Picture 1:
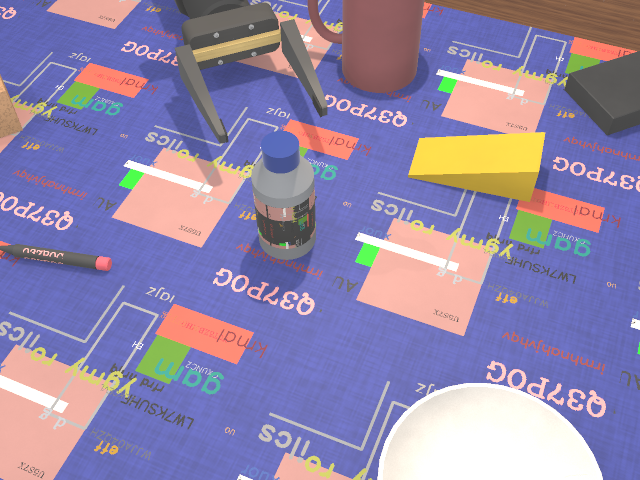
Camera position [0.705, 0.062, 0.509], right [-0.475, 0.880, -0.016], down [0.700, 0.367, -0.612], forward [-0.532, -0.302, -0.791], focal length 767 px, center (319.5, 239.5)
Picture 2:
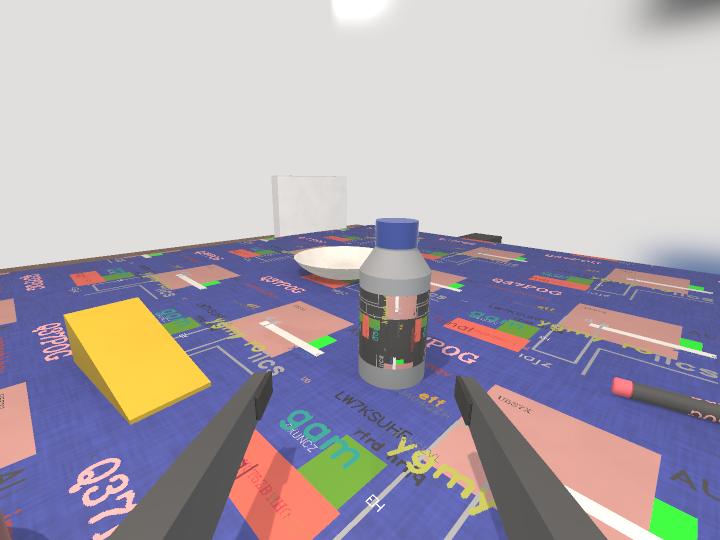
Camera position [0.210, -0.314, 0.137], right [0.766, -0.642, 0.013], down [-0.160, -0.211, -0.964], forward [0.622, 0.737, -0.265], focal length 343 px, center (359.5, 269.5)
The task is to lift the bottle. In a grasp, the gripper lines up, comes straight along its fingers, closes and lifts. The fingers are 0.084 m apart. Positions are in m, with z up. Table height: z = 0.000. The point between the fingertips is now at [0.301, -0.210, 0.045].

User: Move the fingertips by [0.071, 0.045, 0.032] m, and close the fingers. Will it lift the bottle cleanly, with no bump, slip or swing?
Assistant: Yes.
